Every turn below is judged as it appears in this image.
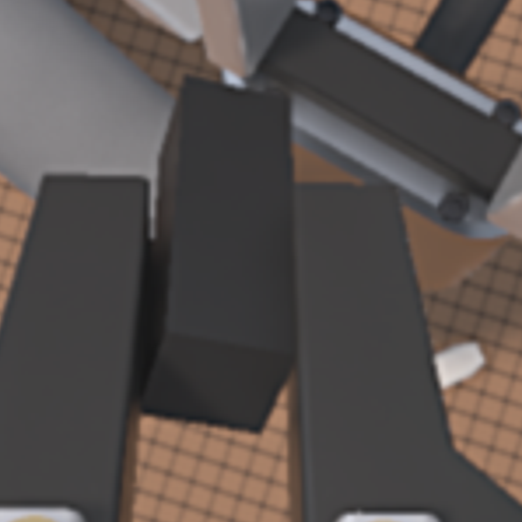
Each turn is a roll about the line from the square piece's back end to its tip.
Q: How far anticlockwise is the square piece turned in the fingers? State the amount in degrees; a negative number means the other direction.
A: -14
